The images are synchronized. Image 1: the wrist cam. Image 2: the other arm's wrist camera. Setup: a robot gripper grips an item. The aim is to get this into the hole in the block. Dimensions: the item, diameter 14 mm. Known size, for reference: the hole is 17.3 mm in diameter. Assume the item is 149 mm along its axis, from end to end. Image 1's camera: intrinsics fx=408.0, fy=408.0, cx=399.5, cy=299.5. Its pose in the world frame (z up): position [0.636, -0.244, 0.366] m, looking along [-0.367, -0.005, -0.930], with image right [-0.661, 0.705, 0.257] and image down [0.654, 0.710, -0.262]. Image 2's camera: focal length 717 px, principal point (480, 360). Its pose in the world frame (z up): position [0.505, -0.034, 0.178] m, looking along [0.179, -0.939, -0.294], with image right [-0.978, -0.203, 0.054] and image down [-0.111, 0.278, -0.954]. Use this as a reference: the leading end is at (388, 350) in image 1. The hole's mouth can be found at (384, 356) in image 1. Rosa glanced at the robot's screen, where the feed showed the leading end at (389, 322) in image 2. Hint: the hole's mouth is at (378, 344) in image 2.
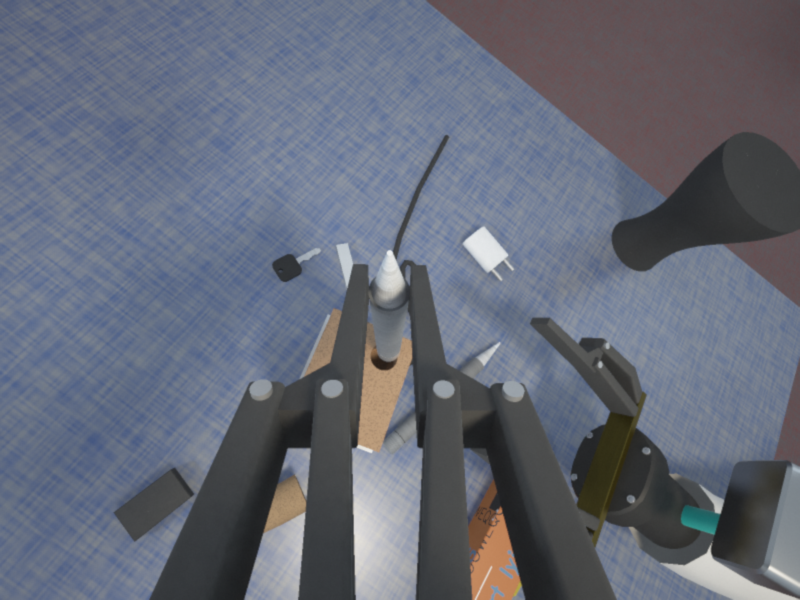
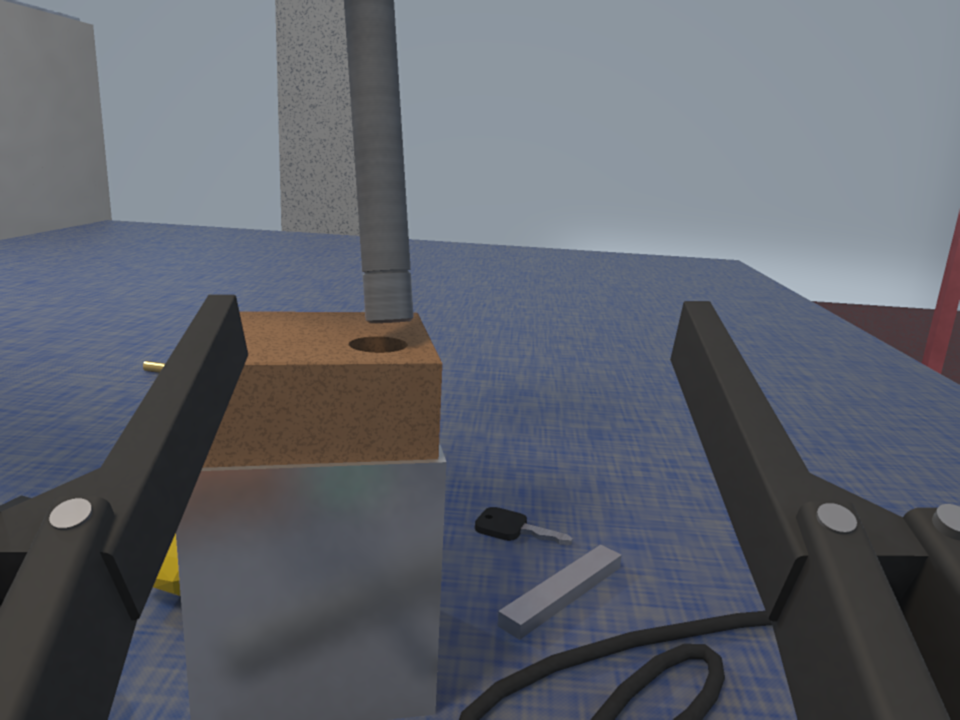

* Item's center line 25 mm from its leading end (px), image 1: (388, 342)
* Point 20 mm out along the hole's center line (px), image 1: (391, 352)
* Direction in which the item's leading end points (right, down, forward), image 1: [-0.03, 0.29, 0.96]
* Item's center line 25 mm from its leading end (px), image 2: (384, 235)
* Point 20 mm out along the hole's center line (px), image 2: (379, 276)
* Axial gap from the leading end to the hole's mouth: 6.7 mm
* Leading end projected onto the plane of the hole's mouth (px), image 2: (389, 344)
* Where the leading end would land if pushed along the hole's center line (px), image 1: (386, 351)

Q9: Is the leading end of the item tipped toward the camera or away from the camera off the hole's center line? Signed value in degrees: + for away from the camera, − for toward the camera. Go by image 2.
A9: -12

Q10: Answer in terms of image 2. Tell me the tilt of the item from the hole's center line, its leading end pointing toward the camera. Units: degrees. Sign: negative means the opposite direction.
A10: +12

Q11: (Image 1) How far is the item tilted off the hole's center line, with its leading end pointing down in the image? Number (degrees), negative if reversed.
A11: +1

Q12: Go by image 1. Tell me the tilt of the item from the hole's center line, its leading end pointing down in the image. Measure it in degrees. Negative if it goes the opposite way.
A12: +1
